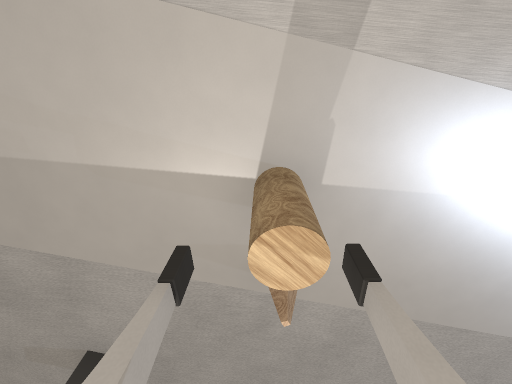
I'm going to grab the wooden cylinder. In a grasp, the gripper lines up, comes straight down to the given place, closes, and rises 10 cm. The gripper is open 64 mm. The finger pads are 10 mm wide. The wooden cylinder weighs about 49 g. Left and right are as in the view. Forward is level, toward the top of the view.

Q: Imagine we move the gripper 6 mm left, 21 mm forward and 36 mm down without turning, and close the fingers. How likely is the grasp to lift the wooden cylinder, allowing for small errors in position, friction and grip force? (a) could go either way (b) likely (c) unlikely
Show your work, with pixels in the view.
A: Open fingertips: (196, 180) and (317, 177)
Their height above the table: 44 mm
Way in: clear.
Between the pads: nothing. They close 4 mm to the side of it.
Answer: c

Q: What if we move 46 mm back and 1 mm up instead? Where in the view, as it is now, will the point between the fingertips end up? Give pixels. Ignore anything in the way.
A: (265, 329)

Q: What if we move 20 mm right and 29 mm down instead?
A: (303, 221)
